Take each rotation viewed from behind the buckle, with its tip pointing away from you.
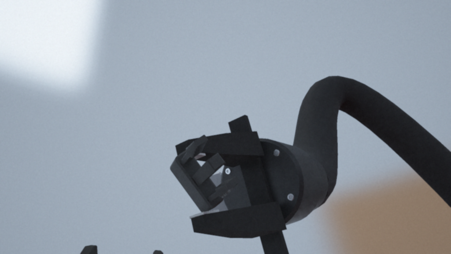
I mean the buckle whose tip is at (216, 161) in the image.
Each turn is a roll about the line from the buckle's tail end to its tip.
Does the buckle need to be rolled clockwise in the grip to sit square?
no
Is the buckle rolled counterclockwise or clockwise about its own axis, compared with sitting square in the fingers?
clockwise
